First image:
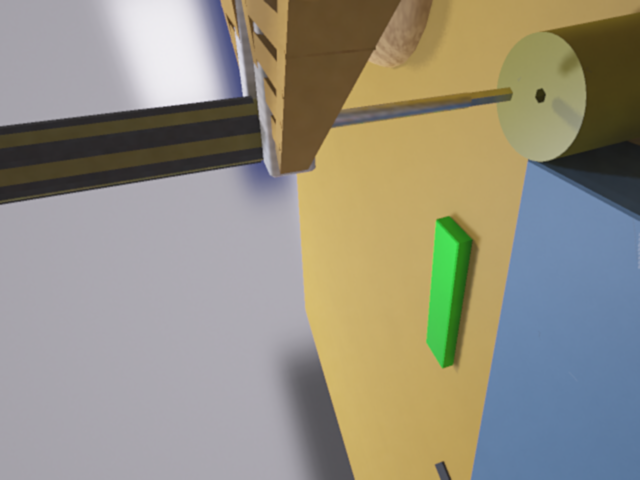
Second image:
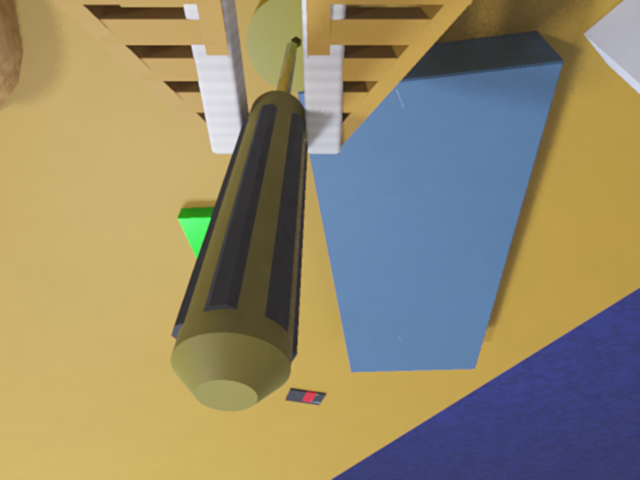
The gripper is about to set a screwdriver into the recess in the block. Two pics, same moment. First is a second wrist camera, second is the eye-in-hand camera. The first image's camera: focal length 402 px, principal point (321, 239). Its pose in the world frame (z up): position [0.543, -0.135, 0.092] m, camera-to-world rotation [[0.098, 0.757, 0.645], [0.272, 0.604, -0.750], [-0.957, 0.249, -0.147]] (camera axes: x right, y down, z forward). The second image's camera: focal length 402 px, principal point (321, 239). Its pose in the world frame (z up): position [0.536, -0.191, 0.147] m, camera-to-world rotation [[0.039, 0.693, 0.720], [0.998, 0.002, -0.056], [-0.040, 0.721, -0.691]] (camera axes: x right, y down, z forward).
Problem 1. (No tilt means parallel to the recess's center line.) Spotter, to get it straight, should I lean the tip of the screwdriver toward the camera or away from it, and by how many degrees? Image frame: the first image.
Toward the camera, 5°
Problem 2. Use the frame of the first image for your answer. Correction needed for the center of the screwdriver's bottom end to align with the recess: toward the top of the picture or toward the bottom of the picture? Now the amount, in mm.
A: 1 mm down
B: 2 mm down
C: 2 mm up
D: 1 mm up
B
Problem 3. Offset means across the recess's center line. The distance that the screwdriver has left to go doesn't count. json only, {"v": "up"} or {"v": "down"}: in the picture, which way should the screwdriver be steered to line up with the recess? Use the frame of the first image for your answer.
{"v": "down"}
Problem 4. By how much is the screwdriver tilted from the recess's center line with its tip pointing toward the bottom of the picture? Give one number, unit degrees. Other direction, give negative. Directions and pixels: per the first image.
4
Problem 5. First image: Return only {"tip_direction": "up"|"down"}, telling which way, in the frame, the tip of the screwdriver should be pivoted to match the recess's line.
{"tip_direction": "up"}
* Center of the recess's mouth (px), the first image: (540, 95)
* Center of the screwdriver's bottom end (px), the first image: (508, 94)
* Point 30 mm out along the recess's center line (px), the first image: (409, 125)
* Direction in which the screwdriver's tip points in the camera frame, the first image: [0.95, -0.21, 0.24]
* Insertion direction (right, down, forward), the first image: [0.96, -0.25, 0.15]
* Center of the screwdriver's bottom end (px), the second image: (291, 46)
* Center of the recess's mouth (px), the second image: (296, 42)
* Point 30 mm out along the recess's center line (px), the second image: (285, 91)
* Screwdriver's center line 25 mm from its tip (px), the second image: (285, 79)
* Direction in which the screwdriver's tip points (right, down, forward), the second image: [0.00, -0.66, 0.76]
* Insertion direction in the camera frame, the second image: [0.04, -0.72, 0.69]
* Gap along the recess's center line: 8 mm
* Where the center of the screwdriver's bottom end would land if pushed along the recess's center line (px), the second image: (294, 36)
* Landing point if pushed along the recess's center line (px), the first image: (541, 87)
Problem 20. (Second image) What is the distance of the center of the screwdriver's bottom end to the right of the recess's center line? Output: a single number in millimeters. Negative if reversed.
-1
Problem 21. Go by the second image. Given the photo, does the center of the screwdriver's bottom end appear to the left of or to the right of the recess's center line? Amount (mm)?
1 mm left
